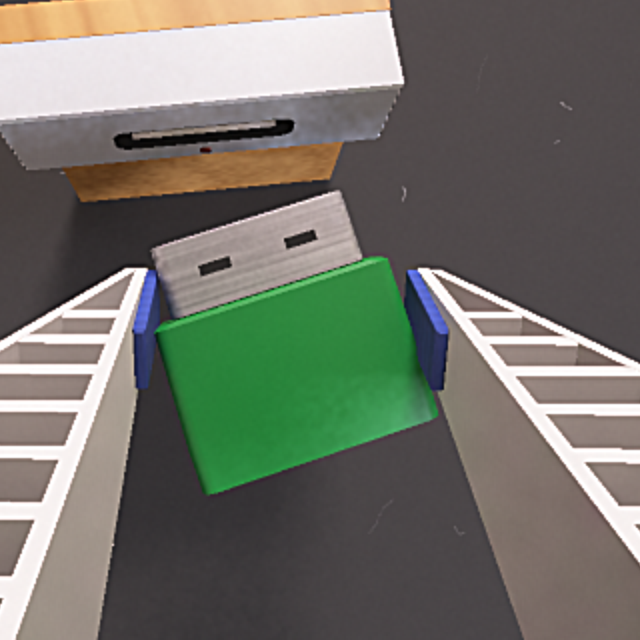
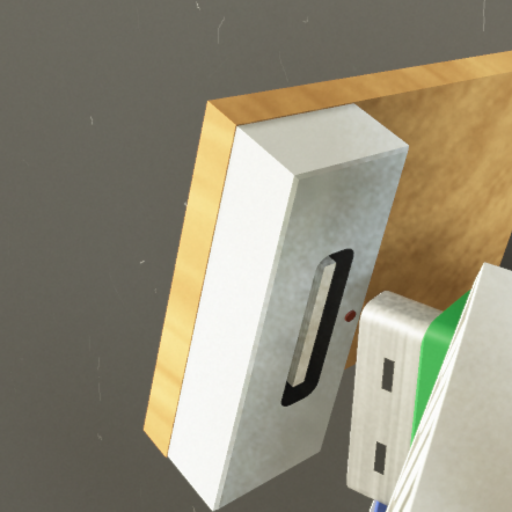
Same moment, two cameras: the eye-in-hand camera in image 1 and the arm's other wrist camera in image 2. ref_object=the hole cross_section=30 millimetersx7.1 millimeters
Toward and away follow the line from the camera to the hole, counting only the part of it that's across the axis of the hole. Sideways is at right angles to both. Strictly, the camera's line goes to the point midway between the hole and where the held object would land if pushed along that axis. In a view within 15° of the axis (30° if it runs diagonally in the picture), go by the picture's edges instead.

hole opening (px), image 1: (204, 134)
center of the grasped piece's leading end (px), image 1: (245, 220)
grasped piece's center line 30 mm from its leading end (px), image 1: (307, 416)
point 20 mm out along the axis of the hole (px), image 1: (215, 251)
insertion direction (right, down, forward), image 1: [-0.09, -0.93, 0.37]
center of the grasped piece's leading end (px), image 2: (367, 390)
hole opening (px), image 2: (317, 329)
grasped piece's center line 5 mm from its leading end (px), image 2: (397, 402)
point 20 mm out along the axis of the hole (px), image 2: (402, 412)
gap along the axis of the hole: 17.1 mm
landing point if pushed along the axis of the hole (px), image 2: (293, 316)
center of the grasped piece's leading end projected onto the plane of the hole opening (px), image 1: (234, 117)

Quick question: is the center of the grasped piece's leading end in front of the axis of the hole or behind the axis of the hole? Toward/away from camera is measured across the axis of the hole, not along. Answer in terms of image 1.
in front

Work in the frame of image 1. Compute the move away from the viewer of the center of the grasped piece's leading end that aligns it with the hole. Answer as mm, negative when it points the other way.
+5.4

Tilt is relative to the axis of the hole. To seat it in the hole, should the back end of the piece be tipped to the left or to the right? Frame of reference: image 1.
left

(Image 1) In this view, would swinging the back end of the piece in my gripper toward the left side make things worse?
No

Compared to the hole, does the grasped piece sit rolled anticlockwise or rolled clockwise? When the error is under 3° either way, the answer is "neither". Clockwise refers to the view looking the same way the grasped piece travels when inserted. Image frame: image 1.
neither

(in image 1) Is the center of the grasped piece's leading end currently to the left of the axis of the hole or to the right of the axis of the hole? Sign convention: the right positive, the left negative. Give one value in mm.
+5.1

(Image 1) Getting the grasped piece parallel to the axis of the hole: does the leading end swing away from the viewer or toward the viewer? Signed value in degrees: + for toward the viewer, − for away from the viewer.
-14
